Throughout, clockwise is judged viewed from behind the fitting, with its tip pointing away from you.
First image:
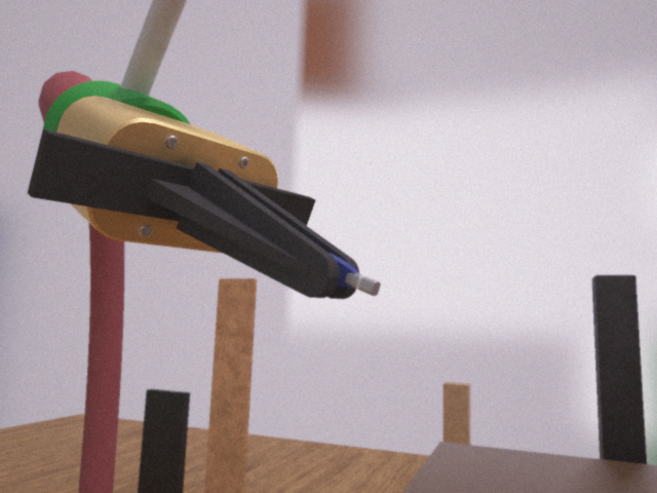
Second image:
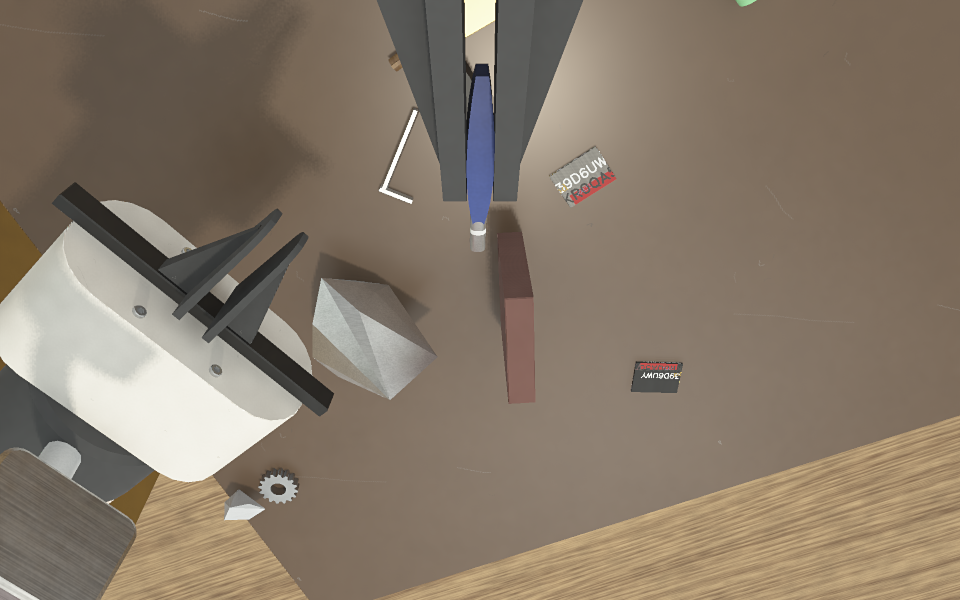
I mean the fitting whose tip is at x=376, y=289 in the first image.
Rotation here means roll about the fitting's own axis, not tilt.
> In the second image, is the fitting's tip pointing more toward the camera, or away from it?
Away
